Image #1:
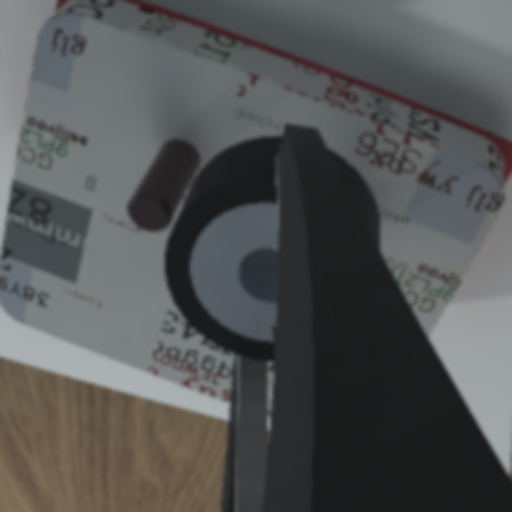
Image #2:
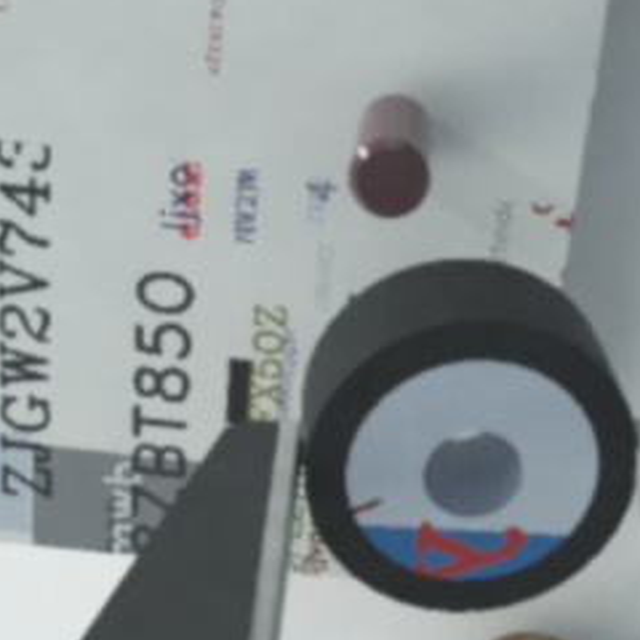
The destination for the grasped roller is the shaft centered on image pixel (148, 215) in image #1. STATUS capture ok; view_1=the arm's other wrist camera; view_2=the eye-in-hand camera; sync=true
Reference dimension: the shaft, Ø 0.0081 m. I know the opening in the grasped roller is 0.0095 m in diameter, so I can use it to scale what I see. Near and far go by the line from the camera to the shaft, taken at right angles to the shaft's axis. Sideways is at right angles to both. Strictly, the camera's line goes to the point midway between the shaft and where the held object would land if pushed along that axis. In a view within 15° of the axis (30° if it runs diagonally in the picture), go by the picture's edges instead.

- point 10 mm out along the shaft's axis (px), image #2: [384, 211]
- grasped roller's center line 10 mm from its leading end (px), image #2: [466, 446]
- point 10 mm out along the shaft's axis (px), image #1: [129, 249]
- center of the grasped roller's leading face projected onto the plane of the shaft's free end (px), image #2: [455, 391]
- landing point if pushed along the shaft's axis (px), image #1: [284, 218]

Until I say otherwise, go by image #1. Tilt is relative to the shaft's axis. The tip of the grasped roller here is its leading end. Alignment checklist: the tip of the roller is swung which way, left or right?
left

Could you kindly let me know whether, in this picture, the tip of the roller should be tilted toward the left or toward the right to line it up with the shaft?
The tip should be tilted toward the right.
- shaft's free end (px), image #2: [388, 181]
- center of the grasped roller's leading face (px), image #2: [455, 398]

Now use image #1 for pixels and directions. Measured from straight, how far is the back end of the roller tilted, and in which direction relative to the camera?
6°, toward the camera

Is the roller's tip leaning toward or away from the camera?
It's leaning away from the camera.
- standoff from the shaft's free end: 2 mm
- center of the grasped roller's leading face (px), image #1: [281, 224]
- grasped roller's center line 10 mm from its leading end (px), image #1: [274, 256]

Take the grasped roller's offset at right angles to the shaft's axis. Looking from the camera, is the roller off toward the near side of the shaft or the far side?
Near side

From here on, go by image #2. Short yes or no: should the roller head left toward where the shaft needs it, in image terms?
Yes

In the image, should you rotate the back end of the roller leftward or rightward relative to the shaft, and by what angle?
Leftward, 6°

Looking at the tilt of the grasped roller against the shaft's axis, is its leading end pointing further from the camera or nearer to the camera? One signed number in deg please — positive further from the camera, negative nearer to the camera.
-3

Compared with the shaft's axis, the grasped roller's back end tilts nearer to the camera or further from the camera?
further
